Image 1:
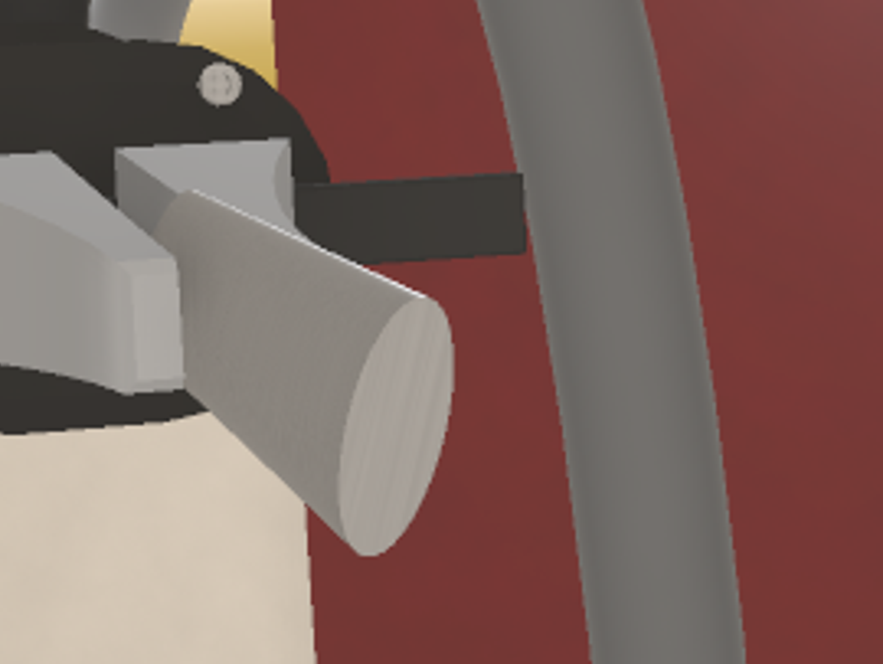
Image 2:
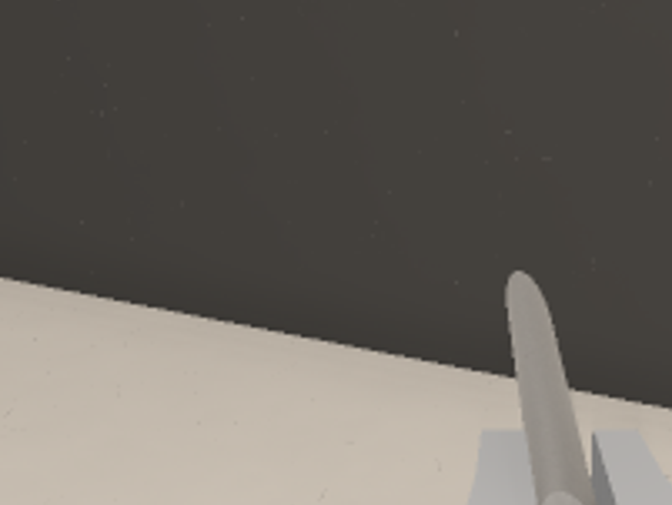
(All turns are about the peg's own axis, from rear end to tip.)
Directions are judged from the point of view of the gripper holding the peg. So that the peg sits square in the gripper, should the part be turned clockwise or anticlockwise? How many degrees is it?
Clockwise, 16.5°
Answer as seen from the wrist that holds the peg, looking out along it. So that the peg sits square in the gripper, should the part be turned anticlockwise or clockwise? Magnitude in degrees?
Clockwise, 16.5°
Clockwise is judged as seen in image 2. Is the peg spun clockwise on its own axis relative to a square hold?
No
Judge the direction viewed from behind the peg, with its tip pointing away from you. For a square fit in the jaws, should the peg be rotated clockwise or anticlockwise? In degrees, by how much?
Clockwise, 16.5°
